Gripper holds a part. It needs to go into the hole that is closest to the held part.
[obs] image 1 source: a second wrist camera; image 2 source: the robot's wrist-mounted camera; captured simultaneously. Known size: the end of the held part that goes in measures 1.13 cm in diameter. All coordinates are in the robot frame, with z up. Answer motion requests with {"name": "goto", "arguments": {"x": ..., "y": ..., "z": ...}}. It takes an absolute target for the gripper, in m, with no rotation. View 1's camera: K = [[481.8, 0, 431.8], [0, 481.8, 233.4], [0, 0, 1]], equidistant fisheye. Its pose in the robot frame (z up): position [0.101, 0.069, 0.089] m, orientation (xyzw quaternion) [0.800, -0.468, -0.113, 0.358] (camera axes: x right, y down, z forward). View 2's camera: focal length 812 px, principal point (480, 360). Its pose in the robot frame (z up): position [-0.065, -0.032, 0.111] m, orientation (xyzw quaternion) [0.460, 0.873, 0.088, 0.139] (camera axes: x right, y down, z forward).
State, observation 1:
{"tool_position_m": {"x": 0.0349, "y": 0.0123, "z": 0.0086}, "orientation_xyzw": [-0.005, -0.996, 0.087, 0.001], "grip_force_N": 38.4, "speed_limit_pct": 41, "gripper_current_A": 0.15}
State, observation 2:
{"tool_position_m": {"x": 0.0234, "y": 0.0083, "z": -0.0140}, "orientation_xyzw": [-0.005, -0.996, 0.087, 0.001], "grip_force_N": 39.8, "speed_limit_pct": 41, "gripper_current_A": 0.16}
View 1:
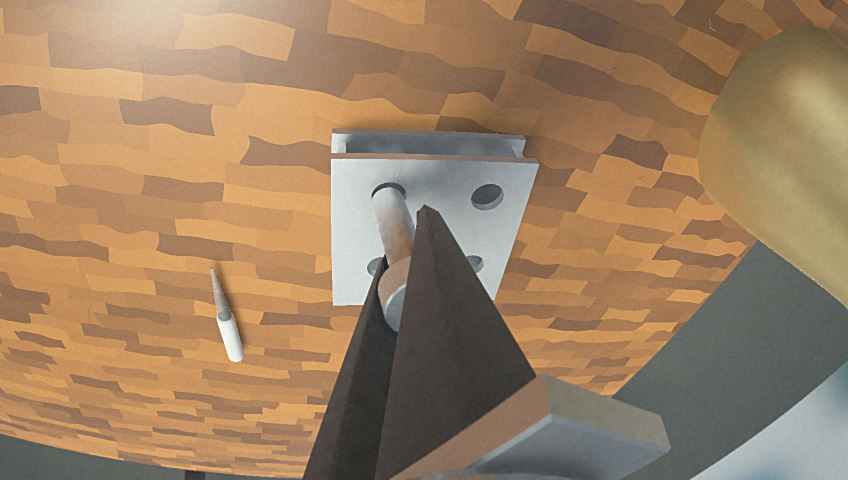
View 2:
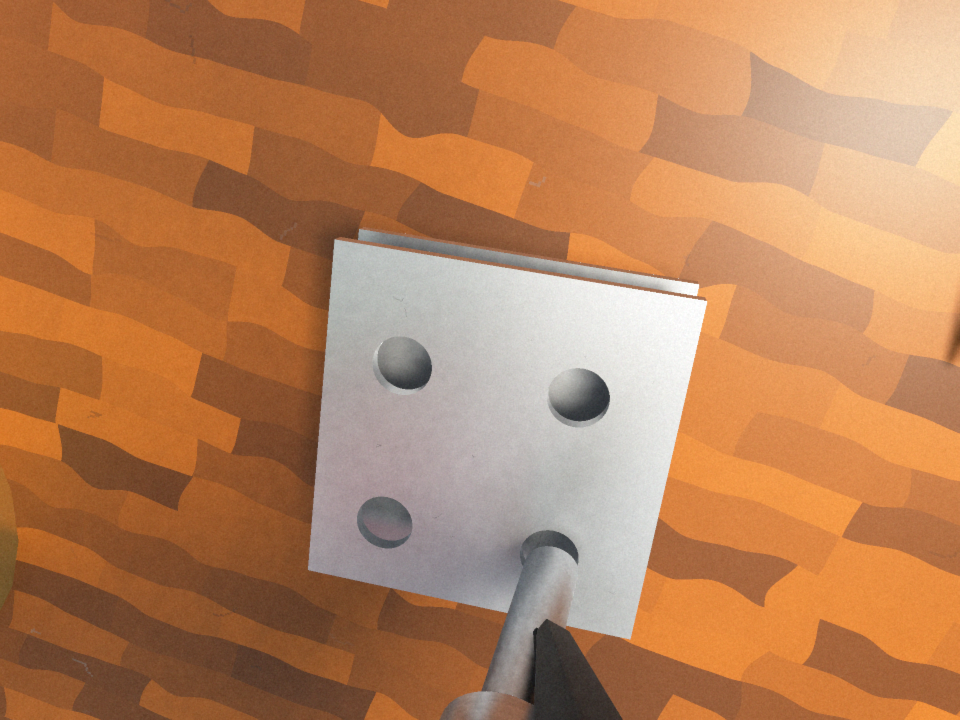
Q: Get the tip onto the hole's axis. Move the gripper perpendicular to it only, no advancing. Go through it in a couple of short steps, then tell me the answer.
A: Now at {"x": 0.0234, "y": 0.0083, "z": -0.0140}
Move by {"x": 0.0000, "y": -0.0010, "z": 0.0000}
x: 0.0234 + 0.0000 = 0.0234
y: 0.0083 - 0.0010 = 0.0073
z: -0.0140 + 0.0000 = -0.0140
Final answer: {"name": "goto", "arguments": {"x": 0.0234, "y": 0.0073, "z": -0.0140}}

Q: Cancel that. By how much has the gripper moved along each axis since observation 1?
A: {"x": -0.0115, "y": -0.0040, "z": -0.0226}

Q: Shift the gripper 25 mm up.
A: {"name": "goto", "arguments": {"x": 0.0234, "y": 0.0083, "z": 0.0110}}

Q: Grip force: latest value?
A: 39.8 N
